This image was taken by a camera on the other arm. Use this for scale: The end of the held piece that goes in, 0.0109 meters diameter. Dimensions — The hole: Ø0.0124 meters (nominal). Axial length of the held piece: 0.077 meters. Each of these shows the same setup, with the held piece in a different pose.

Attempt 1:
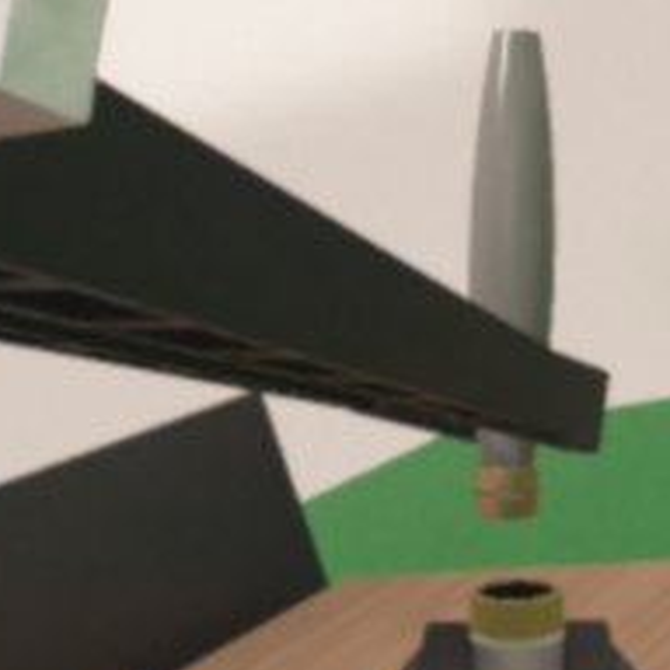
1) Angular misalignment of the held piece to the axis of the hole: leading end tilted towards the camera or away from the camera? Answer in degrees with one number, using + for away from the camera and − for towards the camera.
-1.2
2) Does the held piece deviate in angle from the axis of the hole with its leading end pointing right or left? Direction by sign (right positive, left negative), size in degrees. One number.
-2.1
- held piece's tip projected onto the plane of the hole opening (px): [507, 593]

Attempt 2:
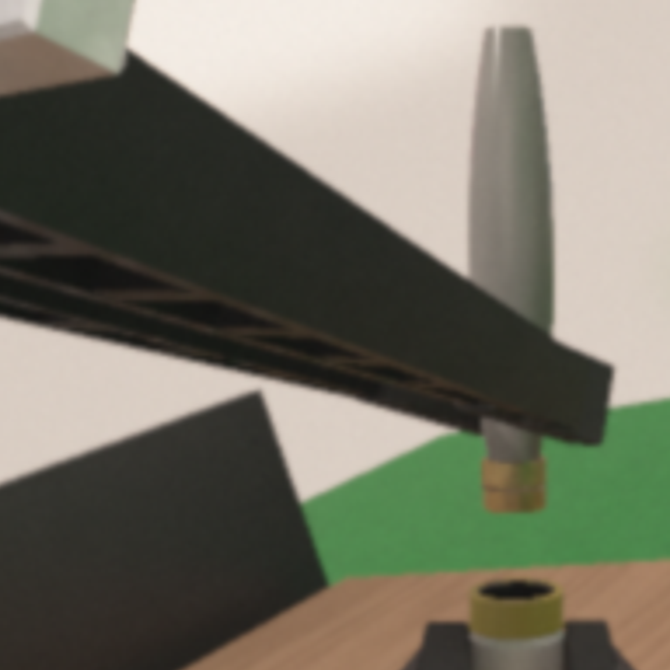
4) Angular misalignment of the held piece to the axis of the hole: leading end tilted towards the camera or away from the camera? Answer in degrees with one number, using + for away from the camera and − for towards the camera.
0.0
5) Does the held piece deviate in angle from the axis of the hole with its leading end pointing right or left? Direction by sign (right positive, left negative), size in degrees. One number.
0.0
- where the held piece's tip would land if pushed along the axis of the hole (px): [516, 589]

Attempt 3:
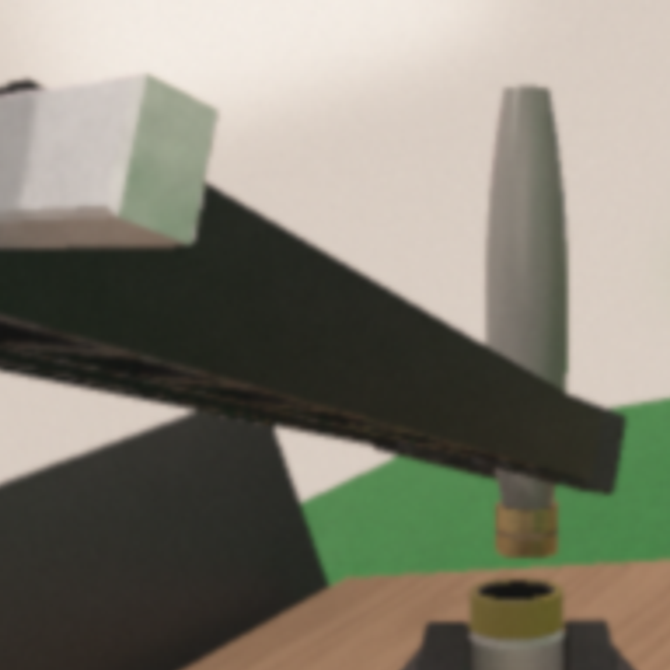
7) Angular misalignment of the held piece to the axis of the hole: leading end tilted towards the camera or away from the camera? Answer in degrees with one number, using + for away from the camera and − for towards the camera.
0.4
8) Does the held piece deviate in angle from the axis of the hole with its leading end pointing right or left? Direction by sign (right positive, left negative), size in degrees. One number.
-0.6
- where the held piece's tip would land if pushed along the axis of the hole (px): [527, 584]

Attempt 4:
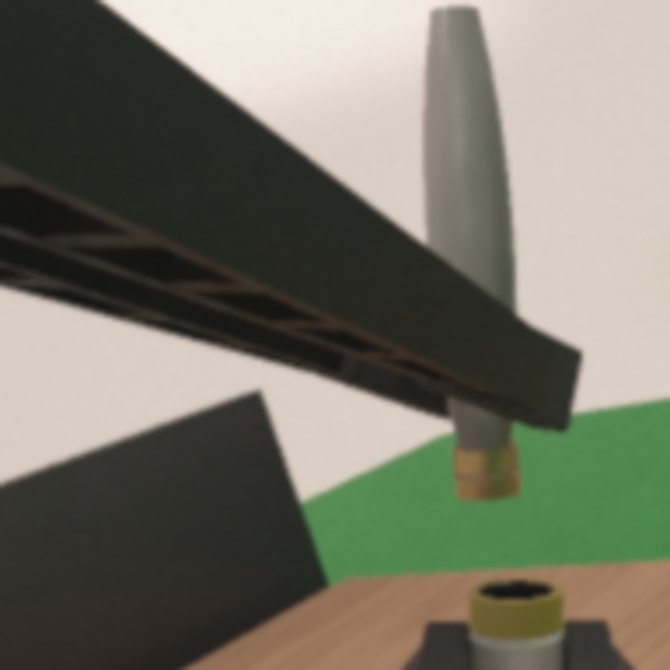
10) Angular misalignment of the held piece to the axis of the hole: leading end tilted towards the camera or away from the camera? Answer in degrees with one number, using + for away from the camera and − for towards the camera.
1.3
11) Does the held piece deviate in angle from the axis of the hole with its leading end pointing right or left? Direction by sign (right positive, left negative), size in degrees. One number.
2.9
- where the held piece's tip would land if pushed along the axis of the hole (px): [489, 592]
